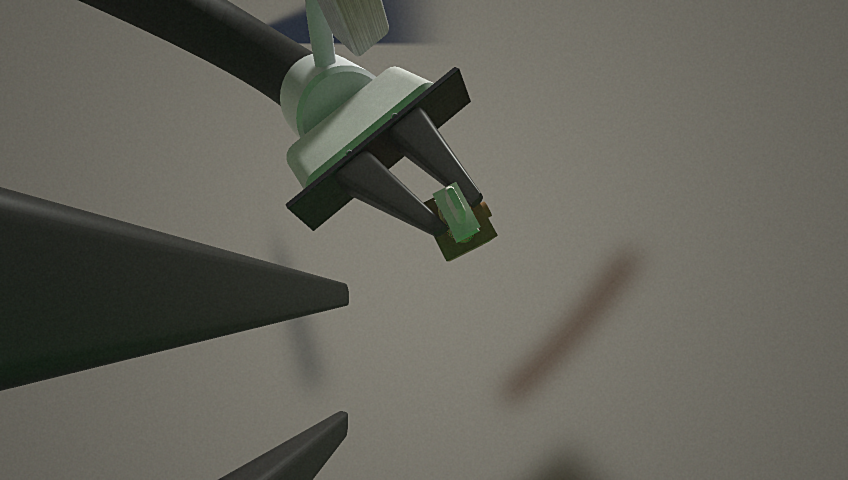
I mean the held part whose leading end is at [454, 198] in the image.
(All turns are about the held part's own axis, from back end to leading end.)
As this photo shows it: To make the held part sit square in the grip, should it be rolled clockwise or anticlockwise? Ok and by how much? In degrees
14° anticlockwise

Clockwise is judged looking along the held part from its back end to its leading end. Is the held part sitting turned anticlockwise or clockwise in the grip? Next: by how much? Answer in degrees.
14° anticlockwise

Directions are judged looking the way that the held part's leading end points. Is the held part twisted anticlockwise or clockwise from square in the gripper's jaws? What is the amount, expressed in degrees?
14° anticlockwise

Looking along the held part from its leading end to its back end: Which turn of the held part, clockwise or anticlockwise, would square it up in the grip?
Anticlockwise
